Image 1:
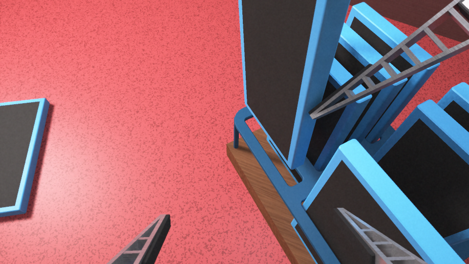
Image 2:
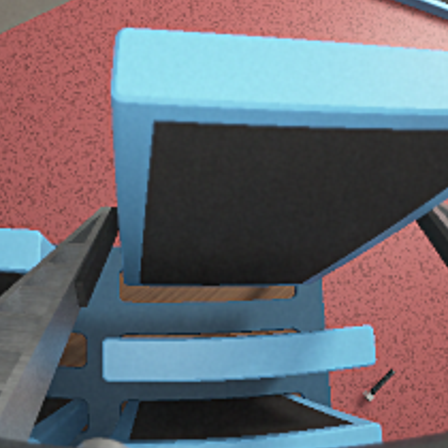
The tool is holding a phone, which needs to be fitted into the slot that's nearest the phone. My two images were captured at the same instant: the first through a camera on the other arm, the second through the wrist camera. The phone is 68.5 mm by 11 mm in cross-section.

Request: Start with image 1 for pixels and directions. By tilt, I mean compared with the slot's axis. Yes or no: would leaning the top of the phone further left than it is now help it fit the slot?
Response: no
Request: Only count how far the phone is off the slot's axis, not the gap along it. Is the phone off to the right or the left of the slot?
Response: It's off to the left.
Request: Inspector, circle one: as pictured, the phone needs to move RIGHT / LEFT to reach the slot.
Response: Right
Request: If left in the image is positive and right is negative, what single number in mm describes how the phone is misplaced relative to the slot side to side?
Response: +3.0 mm
